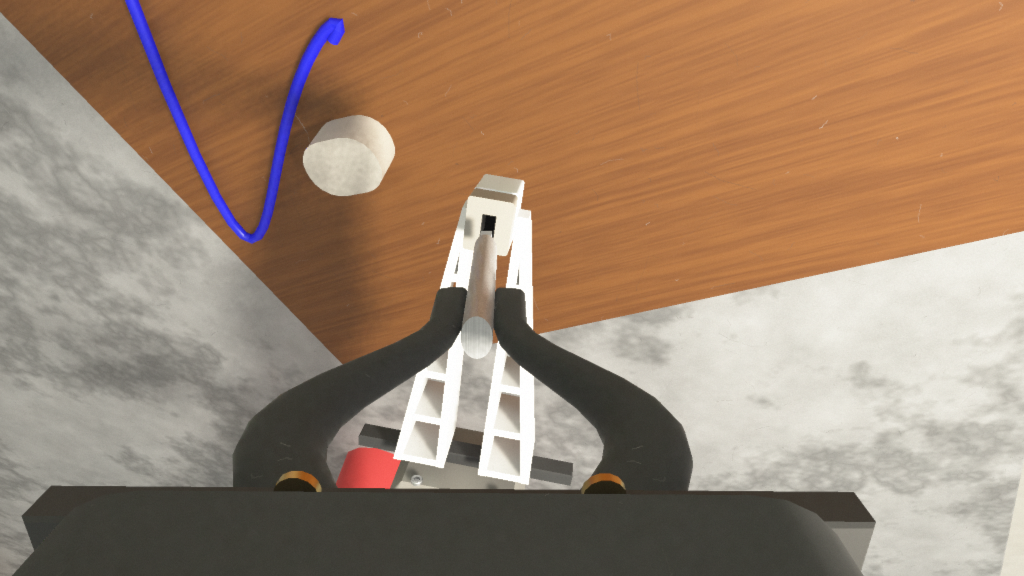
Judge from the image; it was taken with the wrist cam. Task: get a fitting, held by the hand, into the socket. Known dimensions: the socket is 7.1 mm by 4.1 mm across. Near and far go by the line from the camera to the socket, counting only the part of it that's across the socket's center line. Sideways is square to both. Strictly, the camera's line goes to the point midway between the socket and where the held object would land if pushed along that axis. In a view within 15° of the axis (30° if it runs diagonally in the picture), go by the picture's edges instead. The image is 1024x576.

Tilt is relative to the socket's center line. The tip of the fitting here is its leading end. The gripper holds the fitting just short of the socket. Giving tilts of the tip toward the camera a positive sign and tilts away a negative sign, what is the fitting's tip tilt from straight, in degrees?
-3°

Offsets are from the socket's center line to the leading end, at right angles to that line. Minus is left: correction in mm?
-1 mm

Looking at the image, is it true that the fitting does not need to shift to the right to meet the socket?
Yes

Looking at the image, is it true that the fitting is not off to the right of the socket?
No

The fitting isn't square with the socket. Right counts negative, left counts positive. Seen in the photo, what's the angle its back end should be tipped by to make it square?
6°

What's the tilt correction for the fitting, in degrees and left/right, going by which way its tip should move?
6° right

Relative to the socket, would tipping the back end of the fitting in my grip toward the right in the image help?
No

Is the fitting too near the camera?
No

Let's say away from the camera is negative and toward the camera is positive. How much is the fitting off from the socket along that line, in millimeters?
-1 mm

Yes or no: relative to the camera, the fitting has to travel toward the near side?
Yes

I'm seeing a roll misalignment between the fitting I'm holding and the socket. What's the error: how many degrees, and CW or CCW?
7° CCW
